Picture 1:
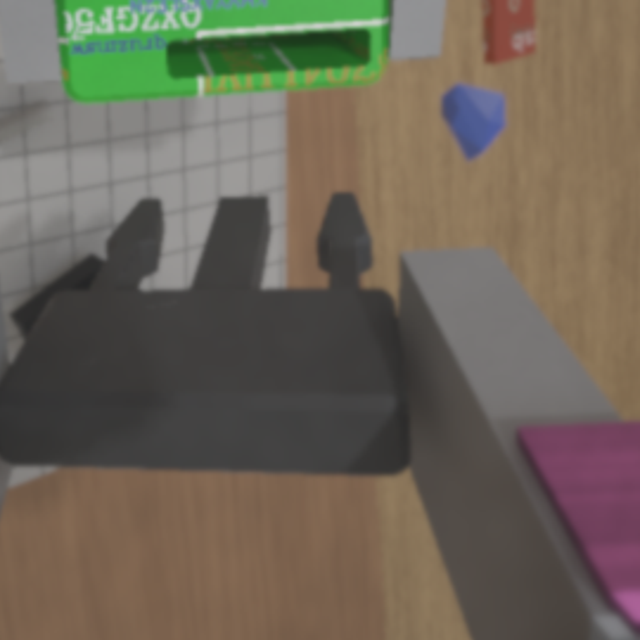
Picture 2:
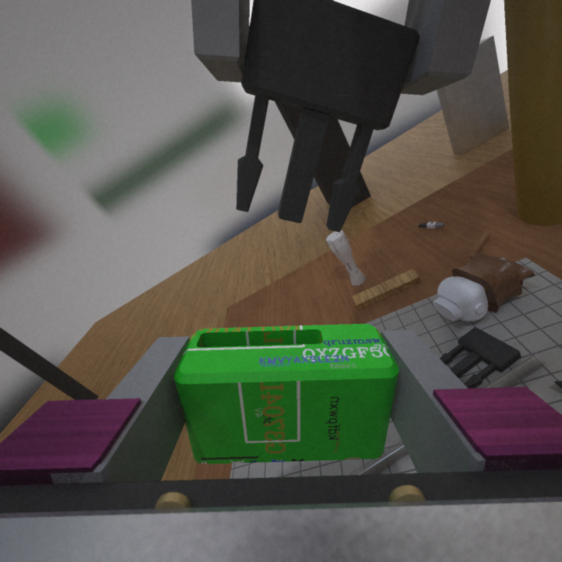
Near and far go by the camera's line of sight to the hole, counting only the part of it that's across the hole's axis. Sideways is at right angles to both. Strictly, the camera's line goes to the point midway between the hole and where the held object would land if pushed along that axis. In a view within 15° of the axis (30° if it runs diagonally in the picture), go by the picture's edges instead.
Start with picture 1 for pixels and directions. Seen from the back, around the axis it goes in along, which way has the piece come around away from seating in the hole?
Counterclockwise
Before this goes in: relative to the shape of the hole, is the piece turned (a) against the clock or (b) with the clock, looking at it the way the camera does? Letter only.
a
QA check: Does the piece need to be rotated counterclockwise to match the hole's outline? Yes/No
No
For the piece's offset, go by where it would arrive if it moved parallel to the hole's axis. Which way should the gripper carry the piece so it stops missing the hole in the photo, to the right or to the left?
It should carry it to the right.
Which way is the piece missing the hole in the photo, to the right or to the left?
It's missing it to the left.
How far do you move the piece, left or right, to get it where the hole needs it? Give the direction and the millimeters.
16.0 mm right
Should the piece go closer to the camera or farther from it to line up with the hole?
Closer
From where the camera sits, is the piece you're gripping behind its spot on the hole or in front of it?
Behind
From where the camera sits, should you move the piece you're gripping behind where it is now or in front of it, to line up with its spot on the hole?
In front
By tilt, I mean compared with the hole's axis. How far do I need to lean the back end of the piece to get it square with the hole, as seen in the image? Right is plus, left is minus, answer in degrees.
13.3°
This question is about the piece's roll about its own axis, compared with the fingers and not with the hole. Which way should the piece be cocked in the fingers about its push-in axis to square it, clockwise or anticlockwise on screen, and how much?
clockwise, 3.4°
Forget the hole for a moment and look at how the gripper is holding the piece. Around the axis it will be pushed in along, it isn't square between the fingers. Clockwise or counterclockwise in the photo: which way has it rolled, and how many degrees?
counterclockwise, 3.4 degrees
